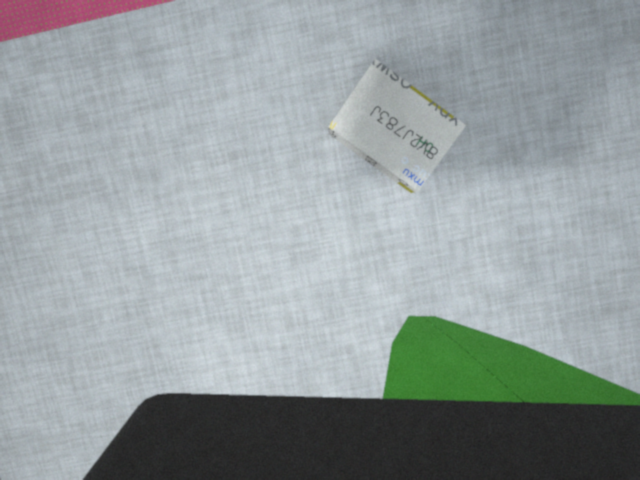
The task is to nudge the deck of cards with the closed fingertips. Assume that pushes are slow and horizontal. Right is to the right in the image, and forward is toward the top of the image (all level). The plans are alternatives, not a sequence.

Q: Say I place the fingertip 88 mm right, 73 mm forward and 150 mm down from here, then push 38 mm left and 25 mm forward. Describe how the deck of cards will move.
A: It slides along with almost no turn.

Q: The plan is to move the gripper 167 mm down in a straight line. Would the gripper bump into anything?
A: Yes.

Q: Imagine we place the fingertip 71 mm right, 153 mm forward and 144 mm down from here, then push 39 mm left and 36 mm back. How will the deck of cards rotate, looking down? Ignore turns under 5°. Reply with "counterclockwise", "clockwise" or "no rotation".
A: no rotation

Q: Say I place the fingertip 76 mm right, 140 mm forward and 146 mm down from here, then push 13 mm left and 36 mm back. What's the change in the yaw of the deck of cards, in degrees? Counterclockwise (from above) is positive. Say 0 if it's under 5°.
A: -28

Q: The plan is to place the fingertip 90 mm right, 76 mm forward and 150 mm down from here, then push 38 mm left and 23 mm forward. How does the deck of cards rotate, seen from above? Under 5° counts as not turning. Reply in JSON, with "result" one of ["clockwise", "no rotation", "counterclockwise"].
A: {"result": "no rotation"}

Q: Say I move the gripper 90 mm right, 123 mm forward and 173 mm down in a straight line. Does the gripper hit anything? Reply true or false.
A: true
